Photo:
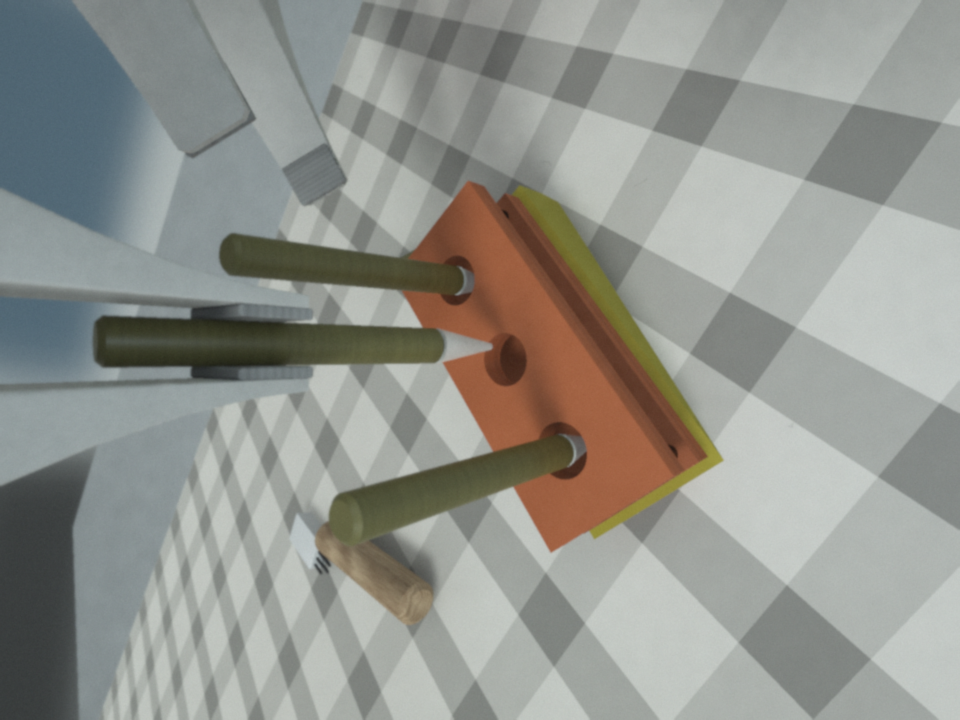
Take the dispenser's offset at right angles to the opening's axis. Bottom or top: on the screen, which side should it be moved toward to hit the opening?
bottom
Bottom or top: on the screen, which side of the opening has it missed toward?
top
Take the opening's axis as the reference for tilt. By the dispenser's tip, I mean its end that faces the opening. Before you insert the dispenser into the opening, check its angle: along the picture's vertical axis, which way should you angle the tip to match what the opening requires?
Up
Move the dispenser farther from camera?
Yes
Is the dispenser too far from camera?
No
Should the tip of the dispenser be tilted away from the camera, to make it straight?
Yes
